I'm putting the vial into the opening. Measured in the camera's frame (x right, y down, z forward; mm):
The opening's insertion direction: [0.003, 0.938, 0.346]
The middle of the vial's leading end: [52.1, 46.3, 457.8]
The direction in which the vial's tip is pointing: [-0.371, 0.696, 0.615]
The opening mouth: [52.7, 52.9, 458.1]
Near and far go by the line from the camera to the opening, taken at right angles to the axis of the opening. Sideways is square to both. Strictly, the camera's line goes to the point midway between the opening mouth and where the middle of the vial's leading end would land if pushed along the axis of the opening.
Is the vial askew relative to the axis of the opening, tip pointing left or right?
left
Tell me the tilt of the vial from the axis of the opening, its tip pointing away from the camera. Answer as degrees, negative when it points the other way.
+18
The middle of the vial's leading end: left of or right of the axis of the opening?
left
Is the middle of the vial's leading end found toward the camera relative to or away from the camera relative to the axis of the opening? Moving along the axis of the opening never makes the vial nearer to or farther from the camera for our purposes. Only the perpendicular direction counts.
away
